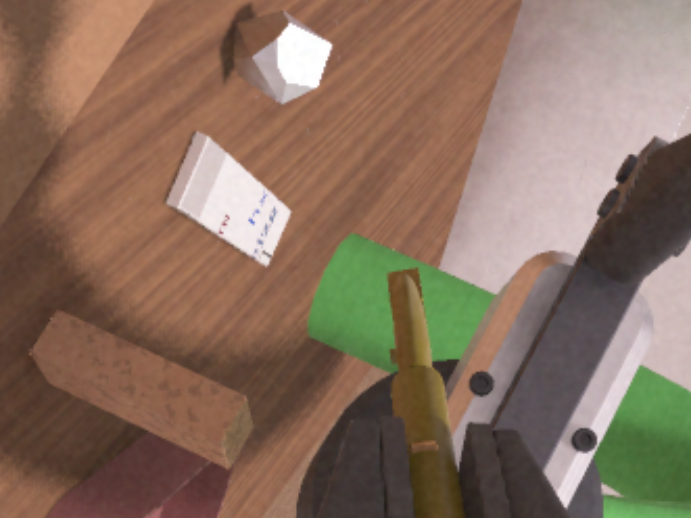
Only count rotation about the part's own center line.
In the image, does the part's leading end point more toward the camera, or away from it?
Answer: away
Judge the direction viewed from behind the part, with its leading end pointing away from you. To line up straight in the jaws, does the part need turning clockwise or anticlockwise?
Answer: clockwise
